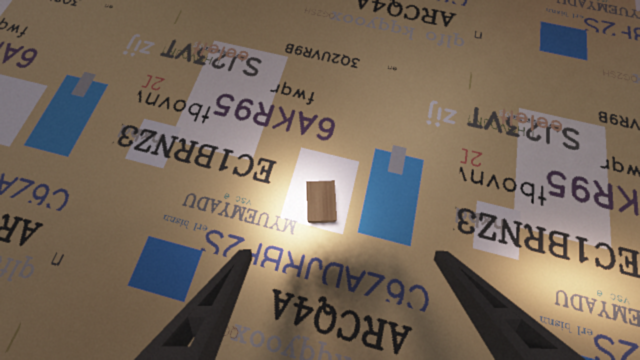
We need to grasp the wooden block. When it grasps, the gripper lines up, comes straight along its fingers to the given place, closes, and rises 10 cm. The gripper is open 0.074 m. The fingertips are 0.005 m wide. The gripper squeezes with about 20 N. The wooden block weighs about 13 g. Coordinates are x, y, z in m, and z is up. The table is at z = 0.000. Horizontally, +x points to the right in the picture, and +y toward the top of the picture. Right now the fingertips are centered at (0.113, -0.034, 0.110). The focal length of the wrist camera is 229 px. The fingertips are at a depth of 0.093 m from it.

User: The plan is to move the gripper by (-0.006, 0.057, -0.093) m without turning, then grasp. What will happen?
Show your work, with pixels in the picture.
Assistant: Open fingertips: (280, 176) and (366, 177)
Their height above the table: 0.017 m
Way in: clear.
The fingers overlap it by 0.017 m from their tips.
Width at the pads: 0.022 m
Once gripped, the pads press on it head-on.
Weight: about 13 g
Center of mass: (321, 202)
The pads can hold that.
Answer: It's held firmly, and lifts cleanly.

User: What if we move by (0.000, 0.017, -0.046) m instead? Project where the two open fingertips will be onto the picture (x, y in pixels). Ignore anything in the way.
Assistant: (275, 219) and (394, 220)

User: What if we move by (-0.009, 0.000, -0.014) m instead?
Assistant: (240, 251) and (400, 253)

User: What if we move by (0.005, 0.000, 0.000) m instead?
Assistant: (263, 253) and (445, 255)

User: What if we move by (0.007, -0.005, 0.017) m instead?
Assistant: (258, 271) and (483, 273)

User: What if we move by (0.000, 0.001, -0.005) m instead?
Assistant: (255, 251) and (428, 252)

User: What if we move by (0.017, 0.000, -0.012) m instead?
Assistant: (296, 252) and (458, 253)

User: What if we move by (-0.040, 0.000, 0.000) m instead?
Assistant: (152, 253) and (335, 255)

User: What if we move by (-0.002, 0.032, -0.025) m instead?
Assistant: (265, 188) and (401, 189)
